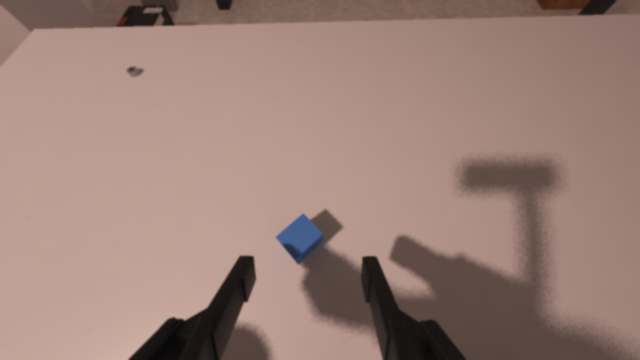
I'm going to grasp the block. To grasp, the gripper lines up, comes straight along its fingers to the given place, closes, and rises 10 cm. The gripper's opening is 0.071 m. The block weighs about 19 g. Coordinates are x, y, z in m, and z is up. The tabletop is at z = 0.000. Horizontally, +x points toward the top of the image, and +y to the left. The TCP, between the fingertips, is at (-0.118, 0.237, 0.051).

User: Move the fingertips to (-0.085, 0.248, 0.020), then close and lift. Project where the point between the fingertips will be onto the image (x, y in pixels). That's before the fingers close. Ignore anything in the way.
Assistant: (298, 231)

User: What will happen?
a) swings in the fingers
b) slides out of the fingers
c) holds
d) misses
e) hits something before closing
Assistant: c
